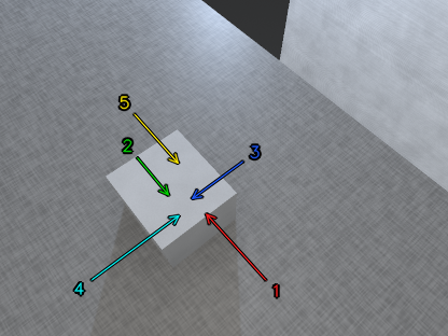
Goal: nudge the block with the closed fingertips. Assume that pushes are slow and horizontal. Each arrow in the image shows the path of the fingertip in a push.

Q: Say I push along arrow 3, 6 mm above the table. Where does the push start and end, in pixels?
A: From [242, 161] to [192, 198]

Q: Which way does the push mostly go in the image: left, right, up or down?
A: left

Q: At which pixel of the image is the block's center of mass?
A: [175, 199]

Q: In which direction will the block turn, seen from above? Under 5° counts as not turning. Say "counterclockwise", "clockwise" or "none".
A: none
